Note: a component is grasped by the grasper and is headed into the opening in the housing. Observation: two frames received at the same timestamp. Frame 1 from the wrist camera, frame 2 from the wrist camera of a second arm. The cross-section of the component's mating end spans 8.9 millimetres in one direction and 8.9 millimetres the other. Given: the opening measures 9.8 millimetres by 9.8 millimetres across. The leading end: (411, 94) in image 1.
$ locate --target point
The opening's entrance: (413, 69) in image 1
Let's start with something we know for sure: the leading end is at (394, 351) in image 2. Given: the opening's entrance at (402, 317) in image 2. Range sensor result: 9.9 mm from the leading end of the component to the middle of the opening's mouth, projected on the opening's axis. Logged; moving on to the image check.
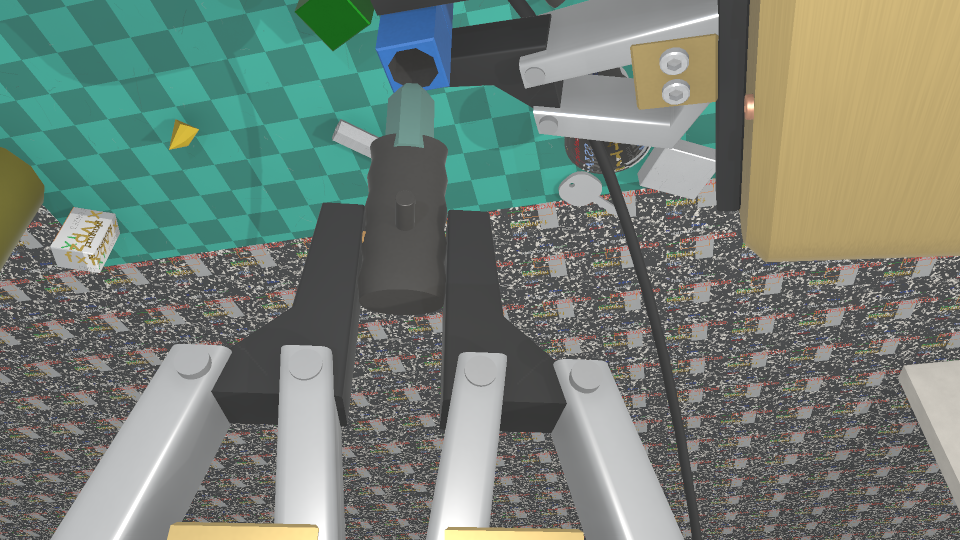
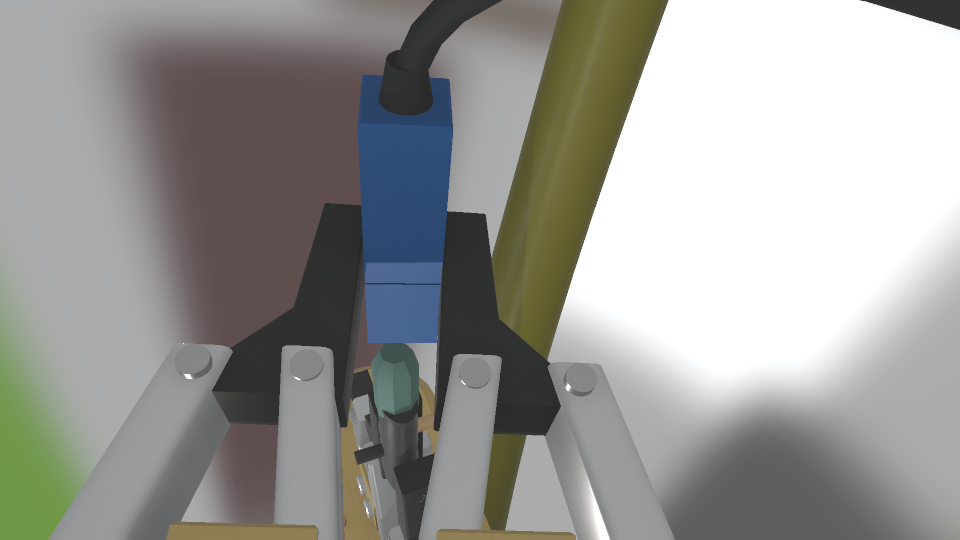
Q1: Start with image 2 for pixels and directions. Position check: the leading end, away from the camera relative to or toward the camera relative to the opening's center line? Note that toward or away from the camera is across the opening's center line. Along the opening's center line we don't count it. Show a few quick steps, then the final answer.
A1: Image 2: leading end at (394, 351), opening at (402, 317)
Image 1: leading end at (411, 94), opening at (413, 69)
Let g be the gap along the axis, d the offset away from image 2's camera, and s the offset to the right in image 2
s ≈ -1.5 mm
In image 2 it looks 6.8 mm out along the axis: 0.62 g - 0.78 d - 0.01 s = 6.8
In image 1 it looks 4.7 mm out along the axis: 0.61 g + 0.29 d + 0.74 s = 4.7
Solving: g = 9.9 mm, d = -0.8 mm
Final answer: toward
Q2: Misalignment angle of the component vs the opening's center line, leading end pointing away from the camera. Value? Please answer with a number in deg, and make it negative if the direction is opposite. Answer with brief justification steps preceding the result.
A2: Leading end at (394, 351)
30 mm back along its center line: (398, 430)
If it were straight, that would be at (394, 428)
The difference has a component of 2.6 px toward the camera
At about 3.89 px/mm, that's 2.6 / 3.89 = 0.7 mm
Its rear end leans asin(0.7 / 30) = 1° that way, so its leading end points away from the camera
Final answer: +1
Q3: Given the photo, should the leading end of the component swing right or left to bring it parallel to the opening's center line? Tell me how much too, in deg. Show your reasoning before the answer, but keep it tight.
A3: Leading end at (394, 351)
30 mm back along its center line: (398, 430)
If it were straight, that would be at (394, 428)
The difference has a component of 3.7 px right
At about 4.37 px/mm, that's 3.7 / 4.37 = 0.8 mm
Its rear end leans asin(0.8 / 30) = 2° that way, so its leading end points left
Final answer: 2 degrees right
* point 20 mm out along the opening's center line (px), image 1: (406, 135)
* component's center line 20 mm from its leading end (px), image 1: (408, 168)
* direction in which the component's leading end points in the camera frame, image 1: [-0.02, -0.82, 0.57]
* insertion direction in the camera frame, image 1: [0.00, -0.81, 0.59]
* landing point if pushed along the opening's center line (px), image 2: (394, 320)
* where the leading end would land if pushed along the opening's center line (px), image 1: (415, 62)
